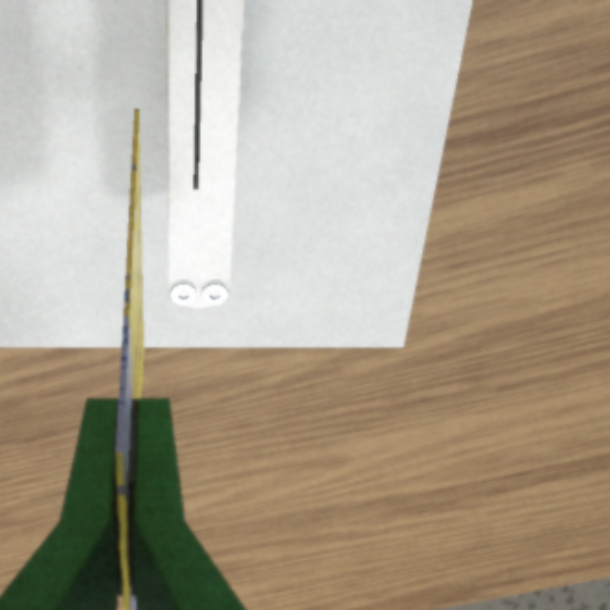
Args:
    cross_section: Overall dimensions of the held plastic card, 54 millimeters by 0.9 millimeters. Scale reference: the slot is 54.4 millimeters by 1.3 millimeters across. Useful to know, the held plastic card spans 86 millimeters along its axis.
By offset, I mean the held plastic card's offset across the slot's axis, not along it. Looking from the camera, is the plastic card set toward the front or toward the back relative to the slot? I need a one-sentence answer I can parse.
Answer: It is set toward the back.
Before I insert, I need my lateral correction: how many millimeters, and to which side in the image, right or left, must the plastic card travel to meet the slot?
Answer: 12 mm, right
